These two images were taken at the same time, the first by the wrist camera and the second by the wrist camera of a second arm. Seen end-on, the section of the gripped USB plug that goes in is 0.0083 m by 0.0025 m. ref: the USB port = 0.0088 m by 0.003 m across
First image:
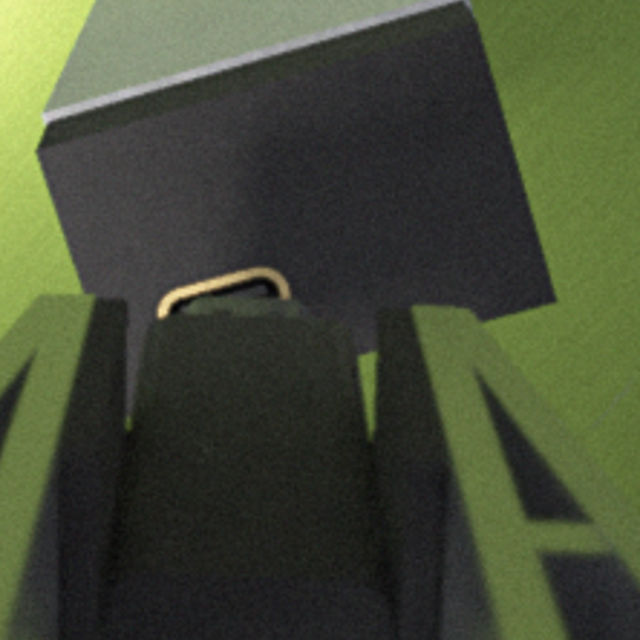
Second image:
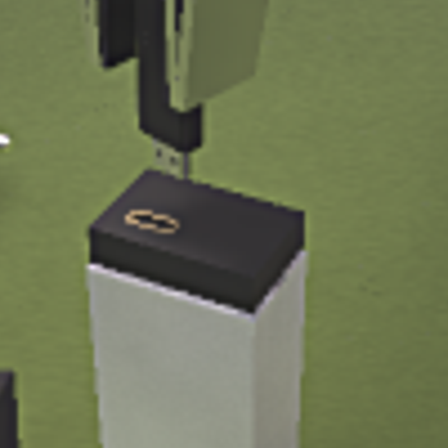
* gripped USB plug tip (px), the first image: [248, 313]
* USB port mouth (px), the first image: [223, 304]
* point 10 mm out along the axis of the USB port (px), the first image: [221, 357]
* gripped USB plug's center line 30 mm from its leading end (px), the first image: [248, 530]
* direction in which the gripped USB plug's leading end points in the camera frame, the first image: [0.07, -0.20, 0.98]
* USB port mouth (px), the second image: [152, 221]
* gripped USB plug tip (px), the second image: [171, 169]
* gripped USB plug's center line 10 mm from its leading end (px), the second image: [170, 122]
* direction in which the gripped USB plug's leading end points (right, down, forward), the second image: [-0.01, 0.83, 0.55]
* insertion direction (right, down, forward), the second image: [-0.01, 0.83, 0.55]
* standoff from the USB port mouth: 11 mm
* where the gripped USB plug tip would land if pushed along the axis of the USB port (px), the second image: [173, 217]
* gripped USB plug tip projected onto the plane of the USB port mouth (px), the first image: [248, 260]
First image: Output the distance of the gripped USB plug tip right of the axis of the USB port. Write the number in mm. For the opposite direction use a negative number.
+2
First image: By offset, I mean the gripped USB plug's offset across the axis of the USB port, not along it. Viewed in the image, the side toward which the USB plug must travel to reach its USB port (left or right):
Left
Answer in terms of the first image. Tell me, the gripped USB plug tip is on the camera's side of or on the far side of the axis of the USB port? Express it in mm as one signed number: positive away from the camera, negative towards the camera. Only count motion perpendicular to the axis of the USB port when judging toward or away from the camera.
-4
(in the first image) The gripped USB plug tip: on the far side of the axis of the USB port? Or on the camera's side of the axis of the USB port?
camera's side
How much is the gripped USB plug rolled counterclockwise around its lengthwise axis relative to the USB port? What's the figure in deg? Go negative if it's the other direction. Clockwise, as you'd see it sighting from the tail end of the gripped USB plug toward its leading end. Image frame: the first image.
-18
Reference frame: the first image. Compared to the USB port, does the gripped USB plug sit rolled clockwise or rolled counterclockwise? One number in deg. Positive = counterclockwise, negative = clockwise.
-18
